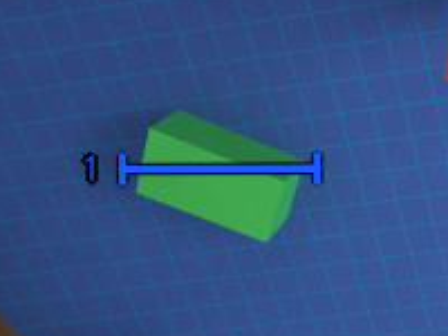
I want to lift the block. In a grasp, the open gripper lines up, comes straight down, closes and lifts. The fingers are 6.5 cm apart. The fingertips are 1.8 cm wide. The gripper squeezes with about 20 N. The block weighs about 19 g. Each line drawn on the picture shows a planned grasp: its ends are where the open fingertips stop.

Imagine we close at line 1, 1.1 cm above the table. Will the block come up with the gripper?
Yes
